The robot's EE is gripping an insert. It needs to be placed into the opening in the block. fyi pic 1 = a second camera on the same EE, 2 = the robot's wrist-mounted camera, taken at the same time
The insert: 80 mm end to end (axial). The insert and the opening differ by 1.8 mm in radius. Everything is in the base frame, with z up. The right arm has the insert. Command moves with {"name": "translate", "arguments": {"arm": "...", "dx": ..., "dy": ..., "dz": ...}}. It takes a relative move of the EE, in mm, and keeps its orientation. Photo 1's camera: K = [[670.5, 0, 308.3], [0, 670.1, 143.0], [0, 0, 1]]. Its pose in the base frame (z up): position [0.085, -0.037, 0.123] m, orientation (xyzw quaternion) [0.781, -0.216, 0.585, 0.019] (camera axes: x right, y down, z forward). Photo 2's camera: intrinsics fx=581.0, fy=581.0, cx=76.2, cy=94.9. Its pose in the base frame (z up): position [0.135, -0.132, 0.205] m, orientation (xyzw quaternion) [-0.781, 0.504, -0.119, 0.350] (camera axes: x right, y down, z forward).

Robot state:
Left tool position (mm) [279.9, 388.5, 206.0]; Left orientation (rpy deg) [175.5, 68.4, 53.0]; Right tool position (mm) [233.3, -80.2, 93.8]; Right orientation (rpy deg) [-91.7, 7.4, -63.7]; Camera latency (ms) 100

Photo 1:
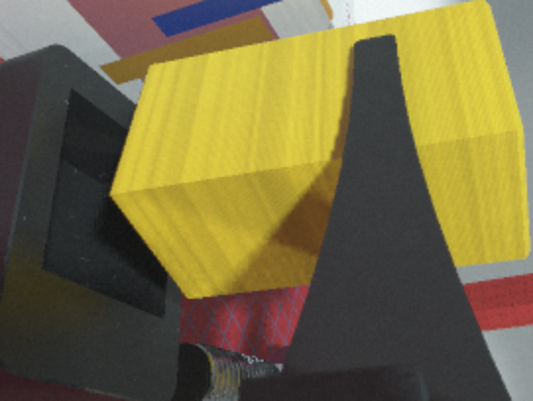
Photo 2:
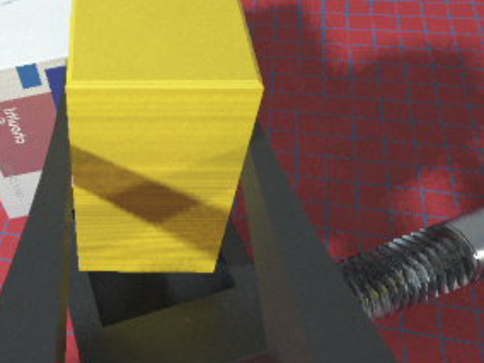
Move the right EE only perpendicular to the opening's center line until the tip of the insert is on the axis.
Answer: {"name": "translate", "arguments": {"arm": "right", "dx": -3.5, "dy": -2.5, "dz": 0.0}}
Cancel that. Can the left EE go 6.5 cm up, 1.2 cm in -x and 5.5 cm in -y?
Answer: {"name": "translate", "arguments": {"arm": "left", "dx": -12.0, "dy": -55.0, "dz": 65.0}}
